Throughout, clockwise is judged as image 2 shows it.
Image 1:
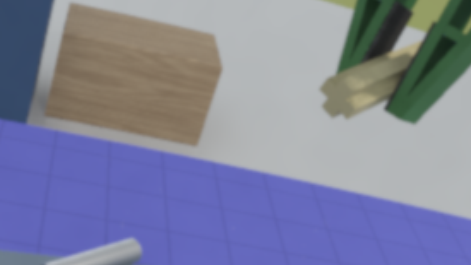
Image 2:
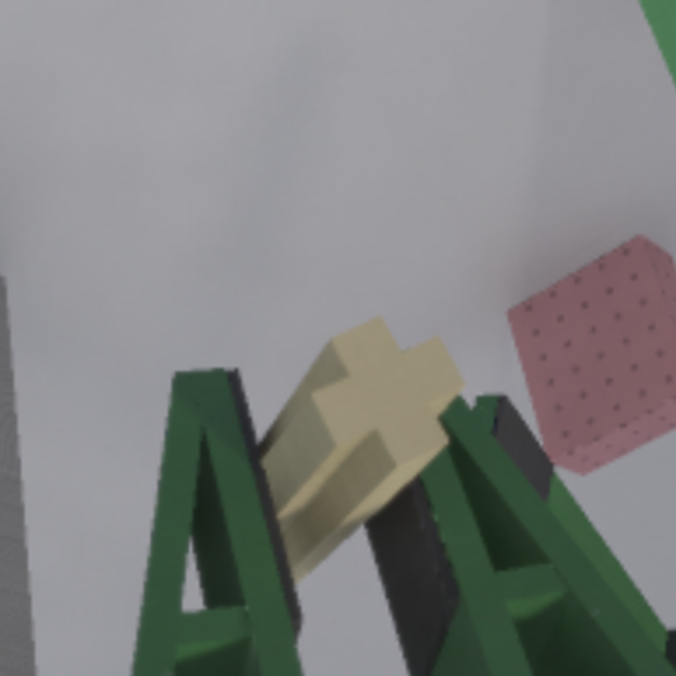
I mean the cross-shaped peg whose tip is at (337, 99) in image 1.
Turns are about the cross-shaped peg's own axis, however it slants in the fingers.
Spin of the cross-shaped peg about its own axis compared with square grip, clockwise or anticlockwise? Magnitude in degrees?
18.4° anticlockwise

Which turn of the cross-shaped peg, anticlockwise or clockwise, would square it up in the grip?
clockwise
